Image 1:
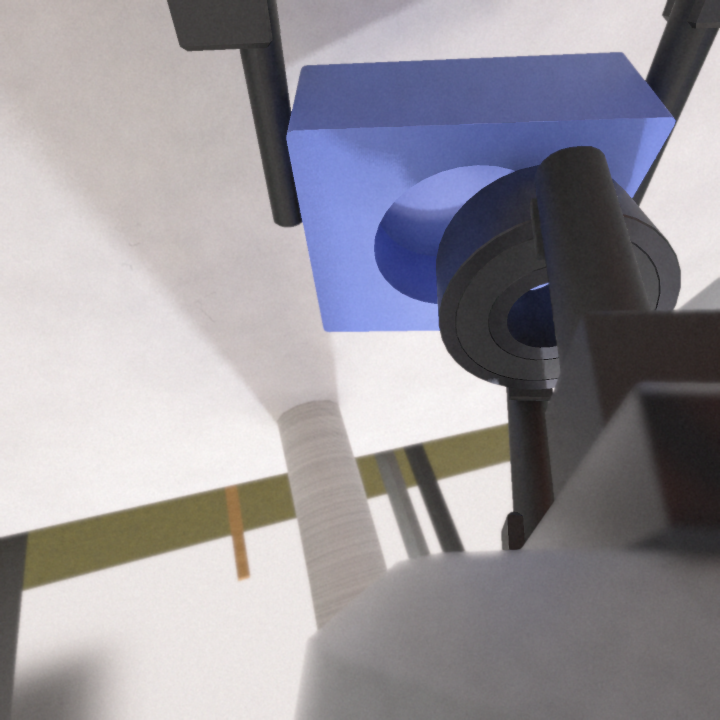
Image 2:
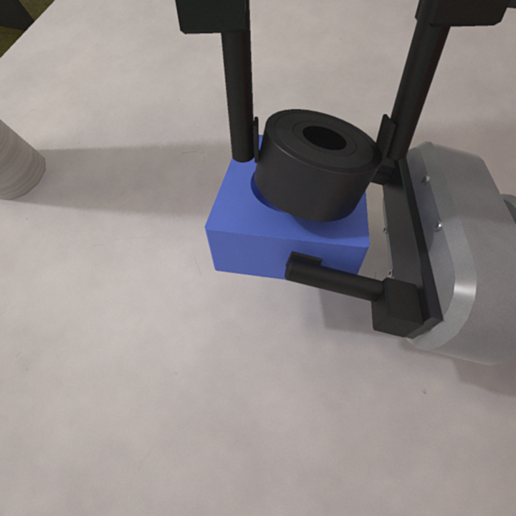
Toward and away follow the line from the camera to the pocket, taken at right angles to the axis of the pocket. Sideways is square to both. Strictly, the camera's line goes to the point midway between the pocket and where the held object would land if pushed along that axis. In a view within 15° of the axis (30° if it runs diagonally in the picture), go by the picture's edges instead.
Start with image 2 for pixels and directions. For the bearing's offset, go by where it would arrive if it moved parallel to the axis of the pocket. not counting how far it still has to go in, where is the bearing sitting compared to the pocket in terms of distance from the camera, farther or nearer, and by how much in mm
nearer, 15.4 mm
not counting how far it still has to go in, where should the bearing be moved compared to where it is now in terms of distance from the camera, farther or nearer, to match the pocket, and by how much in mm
farther, 15.4 mm
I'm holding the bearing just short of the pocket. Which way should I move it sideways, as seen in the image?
Left.
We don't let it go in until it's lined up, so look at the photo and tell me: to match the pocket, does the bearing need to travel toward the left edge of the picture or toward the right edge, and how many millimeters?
Toward the left edge, 4.1 mm
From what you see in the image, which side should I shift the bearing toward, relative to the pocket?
The left
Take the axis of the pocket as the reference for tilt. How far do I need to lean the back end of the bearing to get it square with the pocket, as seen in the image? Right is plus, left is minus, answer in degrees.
-12°
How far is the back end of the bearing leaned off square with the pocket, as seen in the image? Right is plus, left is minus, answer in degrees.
12°
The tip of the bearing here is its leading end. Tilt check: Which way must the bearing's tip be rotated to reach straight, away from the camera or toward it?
The tip must be rotated 4° away from the camera.
